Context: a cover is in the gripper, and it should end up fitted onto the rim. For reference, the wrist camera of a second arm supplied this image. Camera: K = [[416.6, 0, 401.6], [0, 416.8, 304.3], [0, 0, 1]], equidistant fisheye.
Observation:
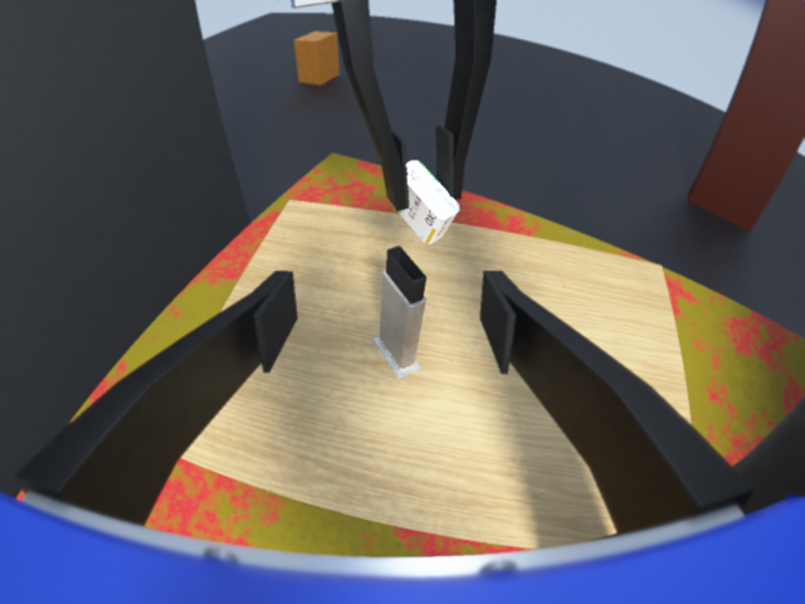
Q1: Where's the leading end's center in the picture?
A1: (415, 215)
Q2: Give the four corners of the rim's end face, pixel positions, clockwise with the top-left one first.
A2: (386, 249), (399, 245), (427, 277), (413, 283)
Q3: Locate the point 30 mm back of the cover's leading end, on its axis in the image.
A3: (428, 189)
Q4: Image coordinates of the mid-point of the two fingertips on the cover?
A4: (423, 197)
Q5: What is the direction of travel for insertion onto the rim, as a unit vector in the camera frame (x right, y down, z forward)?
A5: [-0.07, 0.65, 0.76]
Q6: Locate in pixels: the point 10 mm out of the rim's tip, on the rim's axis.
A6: (407, 252)
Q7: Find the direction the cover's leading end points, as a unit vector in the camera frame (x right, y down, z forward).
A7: [-0.21, 0.34, 0.92]
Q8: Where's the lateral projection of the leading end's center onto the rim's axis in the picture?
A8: (410, 225)
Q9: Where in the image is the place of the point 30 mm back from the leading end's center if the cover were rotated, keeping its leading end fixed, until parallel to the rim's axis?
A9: (420, 177)
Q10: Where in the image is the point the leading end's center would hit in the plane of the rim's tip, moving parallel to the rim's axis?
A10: (411, 253)
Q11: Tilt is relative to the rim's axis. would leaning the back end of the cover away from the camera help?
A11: yes
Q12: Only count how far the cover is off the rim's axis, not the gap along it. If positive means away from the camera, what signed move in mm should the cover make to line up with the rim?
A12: -10.3 mm
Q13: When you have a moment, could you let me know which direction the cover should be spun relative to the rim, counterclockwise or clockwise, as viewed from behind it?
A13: Clockwise
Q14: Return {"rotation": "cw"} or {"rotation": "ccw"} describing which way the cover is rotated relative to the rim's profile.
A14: {"rotation": "ccw"}
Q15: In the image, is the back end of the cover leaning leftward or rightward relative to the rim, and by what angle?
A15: Rightward, 10°
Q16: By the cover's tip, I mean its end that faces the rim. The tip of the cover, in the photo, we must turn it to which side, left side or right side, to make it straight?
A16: right
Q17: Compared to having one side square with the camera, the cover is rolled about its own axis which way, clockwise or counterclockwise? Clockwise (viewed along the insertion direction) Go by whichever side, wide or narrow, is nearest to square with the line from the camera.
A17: Clockwise
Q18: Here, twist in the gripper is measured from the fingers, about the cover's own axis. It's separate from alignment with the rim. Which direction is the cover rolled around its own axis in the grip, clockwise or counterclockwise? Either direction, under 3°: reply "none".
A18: Counterclockwise
